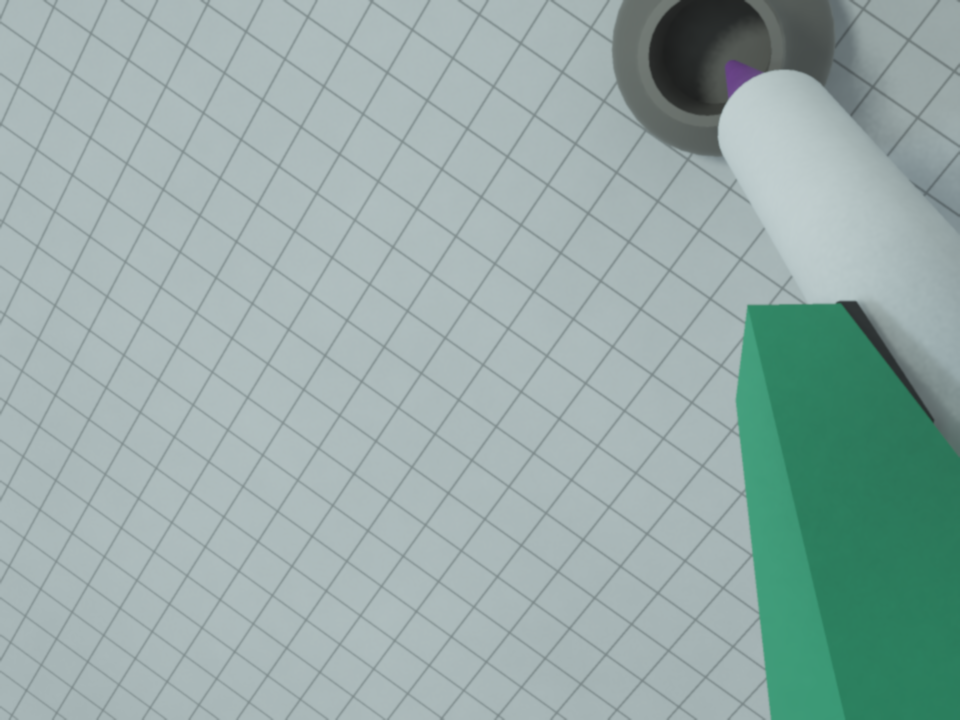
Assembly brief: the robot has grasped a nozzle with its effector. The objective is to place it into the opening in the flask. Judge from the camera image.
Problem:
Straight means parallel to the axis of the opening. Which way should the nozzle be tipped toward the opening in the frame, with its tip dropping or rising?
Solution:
dropping

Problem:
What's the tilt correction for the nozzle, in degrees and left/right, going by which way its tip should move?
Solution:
14.3° right

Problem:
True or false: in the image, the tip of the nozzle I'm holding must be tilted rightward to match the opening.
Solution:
True

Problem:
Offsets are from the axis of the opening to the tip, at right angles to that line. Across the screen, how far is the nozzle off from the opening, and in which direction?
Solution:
3.4 mm to the right

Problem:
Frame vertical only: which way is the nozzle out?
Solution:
Toward the bottom

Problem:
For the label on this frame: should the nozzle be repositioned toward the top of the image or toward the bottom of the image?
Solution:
Top
